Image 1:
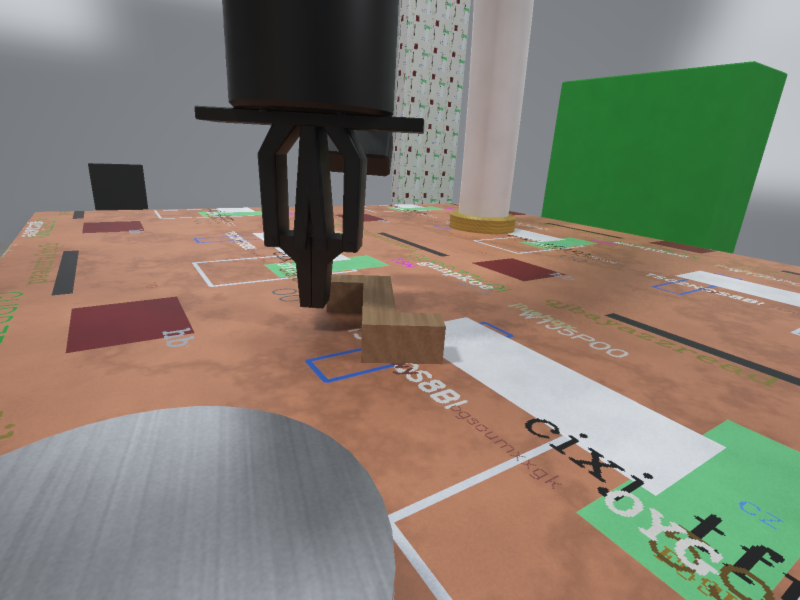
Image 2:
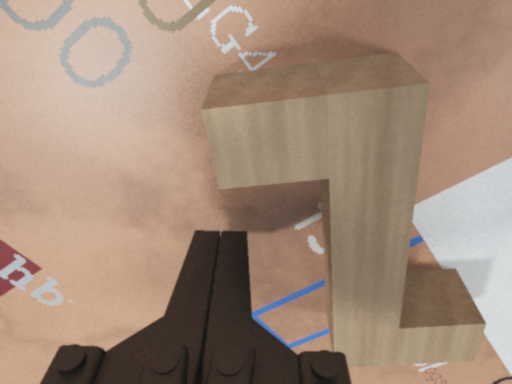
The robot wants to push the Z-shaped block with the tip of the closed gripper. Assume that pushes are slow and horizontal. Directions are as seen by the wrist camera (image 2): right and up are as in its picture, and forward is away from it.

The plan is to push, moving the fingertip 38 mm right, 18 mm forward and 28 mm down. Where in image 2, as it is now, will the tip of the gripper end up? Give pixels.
(354, 338)

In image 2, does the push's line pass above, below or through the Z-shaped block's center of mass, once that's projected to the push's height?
Below it

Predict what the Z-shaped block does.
It slides, and turns counterclockwise by about 15° (seen from above).

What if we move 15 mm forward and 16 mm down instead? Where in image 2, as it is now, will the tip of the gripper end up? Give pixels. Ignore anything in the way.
(227, 301)
